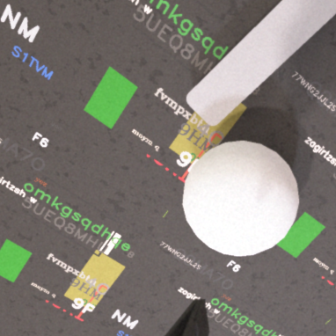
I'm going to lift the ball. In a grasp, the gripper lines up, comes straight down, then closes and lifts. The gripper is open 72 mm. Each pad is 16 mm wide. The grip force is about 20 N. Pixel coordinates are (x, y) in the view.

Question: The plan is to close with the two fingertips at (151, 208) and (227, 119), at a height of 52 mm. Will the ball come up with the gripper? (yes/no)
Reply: no
